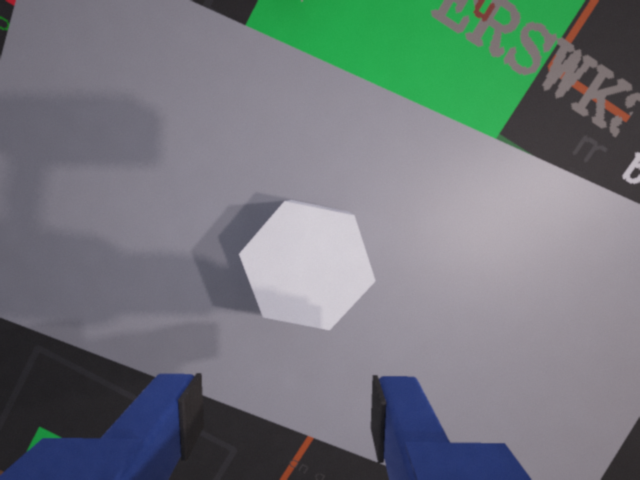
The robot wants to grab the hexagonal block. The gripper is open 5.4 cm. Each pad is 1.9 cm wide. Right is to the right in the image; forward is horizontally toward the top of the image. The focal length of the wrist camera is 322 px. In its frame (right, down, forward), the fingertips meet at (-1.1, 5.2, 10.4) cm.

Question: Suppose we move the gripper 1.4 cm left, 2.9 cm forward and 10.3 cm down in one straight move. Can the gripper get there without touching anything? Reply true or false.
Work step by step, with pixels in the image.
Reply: Path of the gripper's tip: (287, 400) to (281, 253)
Height above the table: 8.5 cm to -1.8 cm
After 5.5 cm, a finger hits the hexagonal block at (368, 287).
Answer: false

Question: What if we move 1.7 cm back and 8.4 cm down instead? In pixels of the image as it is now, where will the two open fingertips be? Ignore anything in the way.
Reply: (256, 336) and (348, 337)

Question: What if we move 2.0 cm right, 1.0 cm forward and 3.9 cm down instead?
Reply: (280, 321) and (404, 322)

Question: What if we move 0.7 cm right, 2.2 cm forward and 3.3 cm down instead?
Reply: (247, 301) and (378, 302)

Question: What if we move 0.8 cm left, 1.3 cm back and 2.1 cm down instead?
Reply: (203, 397) and (341, 399)

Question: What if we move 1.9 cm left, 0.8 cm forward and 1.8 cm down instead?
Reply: (167, 349) and (312, 350)

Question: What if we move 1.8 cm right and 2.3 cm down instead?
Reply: (270, 362) and (408, 363)

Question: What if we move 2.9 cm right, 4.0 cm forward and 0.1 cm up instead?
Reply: (291, 278) and (471, 280)
